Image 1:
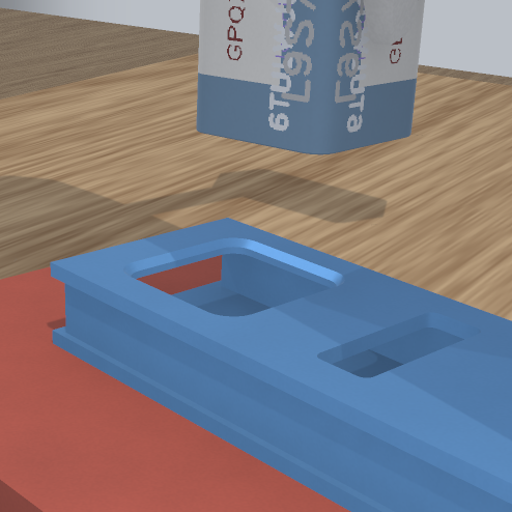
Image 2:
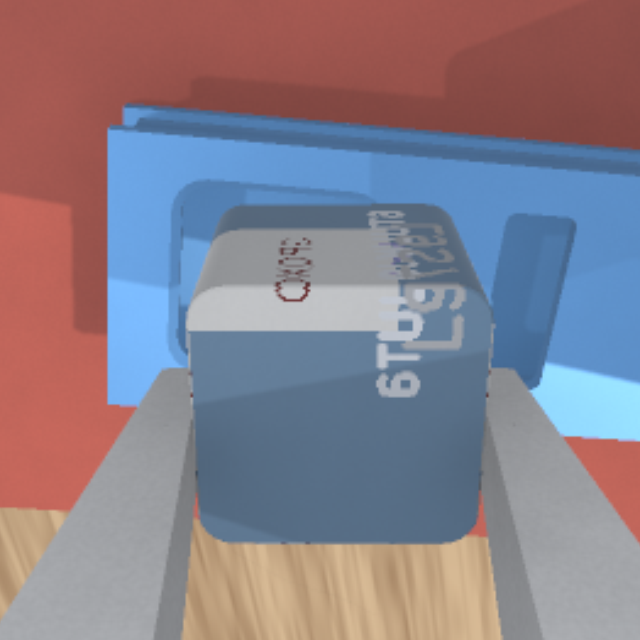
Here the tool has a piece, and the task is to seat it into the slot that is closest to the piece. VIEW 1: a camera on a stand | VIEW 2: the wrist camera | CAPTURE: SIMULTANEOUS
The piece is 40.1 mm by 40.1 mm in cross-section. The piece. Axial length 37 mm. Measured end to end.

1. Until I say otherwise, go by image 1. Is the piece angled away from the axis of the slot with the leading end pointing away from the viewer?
no
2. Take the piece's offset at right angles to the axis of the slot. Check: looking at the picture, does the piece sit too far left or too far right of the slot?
Too far right
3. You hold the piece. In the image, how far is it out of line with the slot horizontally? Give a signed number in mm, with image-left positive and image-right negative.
-15 mm
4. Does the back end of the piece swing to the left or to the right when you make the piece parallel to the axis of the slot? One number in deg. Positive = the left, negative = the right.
-0.2
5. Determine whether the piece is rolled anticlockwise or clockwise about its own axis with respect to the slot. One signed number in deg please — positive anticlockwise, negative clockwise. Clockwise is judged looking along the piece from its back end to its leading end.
5.7
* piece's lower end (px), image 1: (303, 132)
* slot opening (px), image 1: (233, 273)
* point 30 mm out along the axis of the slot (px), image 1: (238, 159)
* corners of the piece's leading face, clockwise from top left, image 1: (187, 130), (290, 112), (419, 135), (320, 157)
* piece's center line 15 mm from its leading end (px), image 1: (307, 69)
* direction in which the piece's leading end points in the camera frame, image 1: [-0.02, 0.92, 0.39]
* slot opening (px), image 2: (273, 286)
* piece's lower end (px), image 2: (335, 315)
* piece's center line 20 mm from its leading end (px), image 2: (337, 367)
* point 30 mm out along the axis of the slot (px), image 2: (271, 351)
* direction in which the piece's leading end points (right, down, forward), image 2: [0.01, -0.40, 0.92]
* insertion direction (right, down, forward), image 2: [-0.03, -0.43, 0.90]
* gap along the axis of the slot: 37 mm
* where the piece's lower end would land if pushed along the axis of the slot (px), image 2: (326, 239)
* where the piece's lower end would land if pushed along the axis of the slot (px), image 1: (293, 275)
